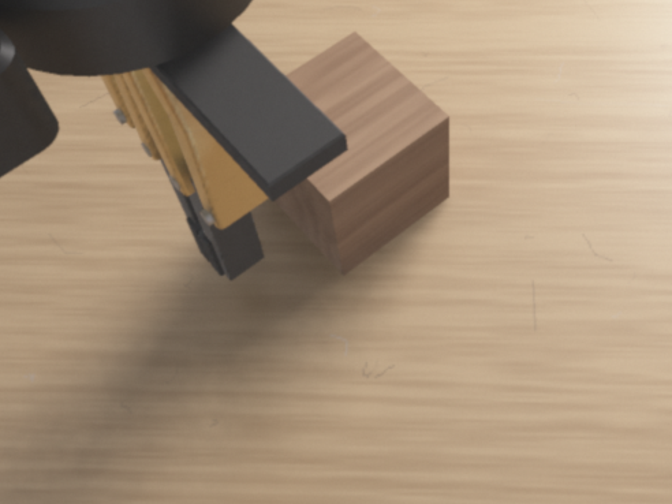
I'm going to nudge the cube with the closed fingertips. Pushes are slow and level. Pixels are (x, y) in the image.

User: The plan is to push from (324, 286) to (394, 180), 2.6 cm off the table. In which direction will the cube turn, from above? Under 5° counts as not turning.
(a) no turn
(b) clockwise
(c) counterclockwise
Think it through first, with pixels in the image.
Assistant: In the image, it goes mostly up.
The center of mass is at (349, 154).
The push's line passes right of the center of mass.
Pushing up, right of the center of mass, turns it counterclockwise.
Answer: c
